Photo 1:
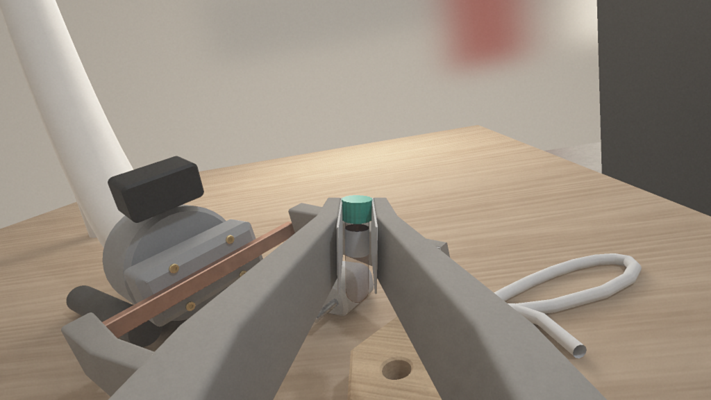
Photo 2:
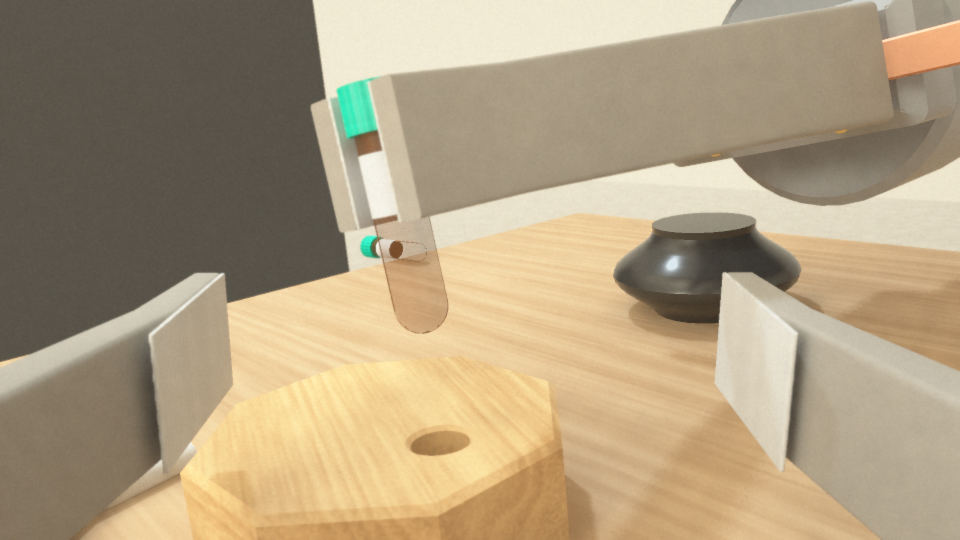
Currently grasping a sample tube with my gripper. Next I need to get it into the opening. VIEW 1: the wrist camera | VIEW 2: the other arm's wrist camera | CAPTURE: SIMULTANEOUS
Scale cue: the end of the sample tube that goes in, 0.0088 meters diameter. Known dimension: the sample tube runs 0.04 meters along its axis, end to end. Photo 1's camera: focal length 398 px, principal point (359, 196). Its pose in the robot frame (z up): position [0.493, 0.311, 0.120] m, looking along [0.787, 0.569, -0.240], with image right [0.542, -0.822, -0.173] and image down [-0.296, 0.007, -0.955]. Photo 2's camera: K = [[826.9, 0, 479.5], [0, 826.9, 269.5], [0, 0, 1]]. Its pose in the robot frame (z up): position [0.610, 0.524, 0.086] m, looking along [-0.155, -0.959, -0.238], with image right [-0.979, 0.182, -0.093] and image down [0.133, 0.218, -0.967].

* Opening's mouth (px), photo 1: (396, 367)
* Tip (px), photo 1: (357, 301)
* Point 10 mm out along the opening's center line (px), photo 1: (392, 344)
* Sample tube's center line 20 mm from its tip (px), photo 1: (357, 251)
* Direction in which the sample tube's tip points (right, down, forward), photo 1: [0.00, 0.97, 0.25]
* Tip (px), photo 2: (427, 332)
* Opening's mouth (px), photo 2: (439, 439)
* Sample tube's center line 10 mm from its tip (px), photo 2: (413, 271)
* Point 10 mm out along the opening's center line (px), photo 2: (434, 388)
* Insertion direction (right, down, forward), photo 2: [0.09, 0.97, 0.24]
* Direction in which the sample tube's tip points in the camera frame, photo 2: [0.21, 0.97, 0.11]
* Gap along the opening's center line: 2.5 cm
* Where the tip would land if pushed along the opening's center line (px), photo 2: (443, 473)
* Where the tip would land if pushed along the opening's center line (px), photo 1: (368, 357)

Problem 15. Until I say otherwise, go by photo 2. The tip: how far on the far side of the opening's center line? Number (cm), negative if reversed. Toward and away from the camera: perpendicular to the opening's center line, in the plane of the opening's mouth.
-1.3

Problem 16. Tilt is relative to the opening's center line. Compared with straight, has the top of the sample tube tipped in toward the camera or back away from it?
It has tipped 8 degrees back away from the camera.

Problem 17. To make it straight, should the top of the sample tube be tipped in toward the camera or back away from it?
It should be tipped 8 degrees in toward the camera.

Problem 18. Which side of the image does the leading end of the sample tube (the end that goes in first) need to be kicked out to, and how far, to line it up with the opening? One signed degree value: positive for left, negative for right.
6°

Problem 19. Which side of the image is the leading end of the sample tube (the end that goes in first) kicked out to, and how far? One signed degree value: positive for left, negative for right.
-6°

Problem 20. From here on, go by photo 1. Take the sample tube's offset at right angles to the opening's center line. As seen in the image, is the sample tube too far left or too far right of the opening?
Too far left

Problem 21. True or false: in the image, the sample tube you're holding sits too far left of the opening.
True
